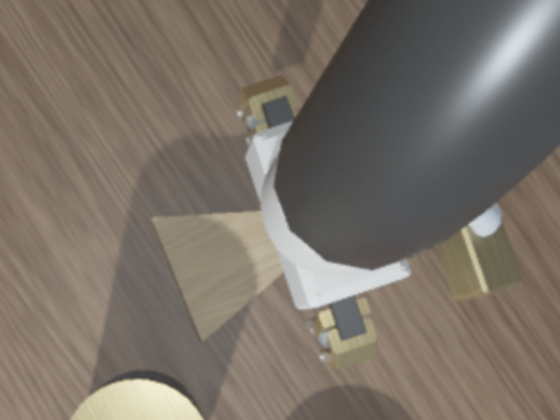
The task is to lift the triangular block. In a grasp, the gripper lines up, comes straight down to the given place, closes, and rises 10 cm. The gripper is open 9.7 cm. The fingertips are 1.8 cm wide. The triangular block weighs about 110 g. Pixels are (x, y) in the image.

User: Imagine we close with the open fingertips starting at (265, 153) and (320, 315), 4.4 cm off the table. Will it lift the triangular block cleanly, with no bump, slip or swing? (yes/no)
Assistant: no
